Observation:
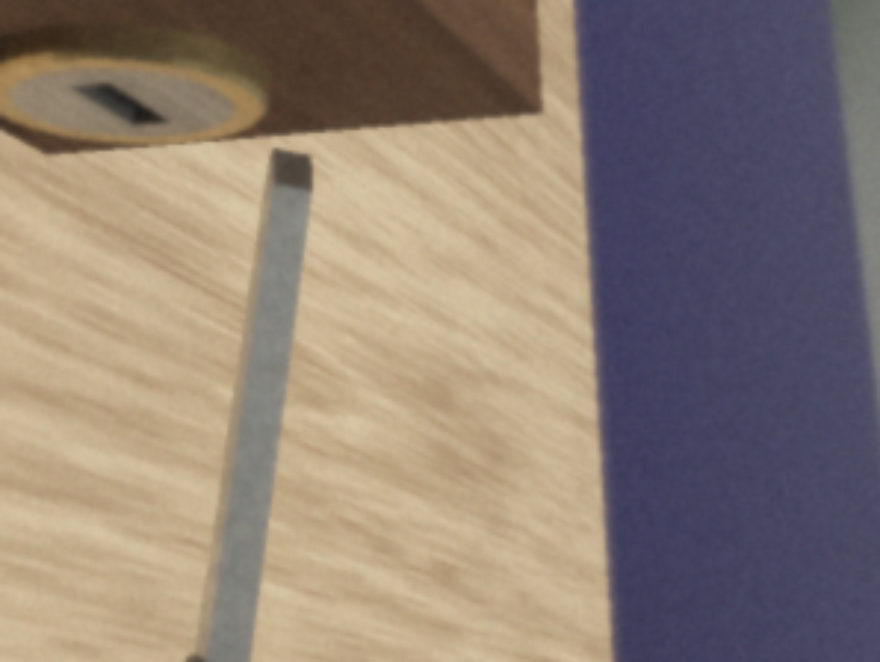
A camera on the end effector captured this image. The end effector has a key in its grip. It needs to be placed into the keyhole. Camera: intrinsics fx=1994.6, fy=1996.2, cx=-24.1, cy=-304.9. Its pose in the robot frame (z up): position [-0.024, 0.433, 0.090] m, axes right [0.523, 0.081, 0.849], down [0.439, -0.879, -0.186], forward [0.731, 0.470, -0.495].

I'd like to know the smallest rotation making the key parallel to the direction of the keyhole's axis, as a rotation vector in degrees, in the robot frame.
[-7, 0, 2]
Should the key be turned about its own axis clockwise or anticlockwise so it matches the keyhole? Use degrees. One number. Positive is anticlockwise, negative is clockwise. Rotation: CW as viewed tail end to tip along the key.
+31
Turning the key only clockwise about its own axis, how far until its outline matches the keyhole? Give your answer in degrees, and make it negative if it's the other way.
-31
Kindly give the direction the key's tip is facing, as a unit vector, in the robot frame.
[0.04, 0.99, 0.12]
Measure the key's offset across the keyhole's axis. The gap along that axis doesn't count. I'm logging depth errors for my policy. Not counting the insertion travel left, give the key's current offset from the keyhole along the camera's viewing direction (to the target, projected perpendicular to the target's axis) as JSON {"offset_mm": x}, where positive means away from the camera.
{"offset_mm": 3.6}
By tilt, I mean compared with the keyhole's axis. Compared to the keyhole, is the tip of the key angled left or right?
Right.
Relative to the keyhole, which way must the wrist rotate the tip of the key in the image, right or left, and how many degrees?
Left, 7 degrees
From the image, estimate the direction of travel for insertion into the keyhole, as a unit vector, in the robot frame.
[0.00, 1.00, 0.00]
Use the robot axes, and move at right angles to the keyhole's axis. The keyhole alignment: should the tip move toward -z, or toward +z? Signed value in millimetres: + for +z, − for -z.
-8.1
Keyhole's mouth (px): (121, 104)
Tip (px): (290, 156)
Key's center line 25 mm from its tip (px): (232, 573)
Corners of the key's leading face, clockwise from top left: (273, 147), (312, 155), (306, 164), (269, 157)
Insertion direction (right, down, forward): [0.08, -0.88, 0.47]
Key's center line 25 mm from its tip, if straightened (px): (287, 581)
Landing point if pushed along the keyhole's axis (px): (290, 129)
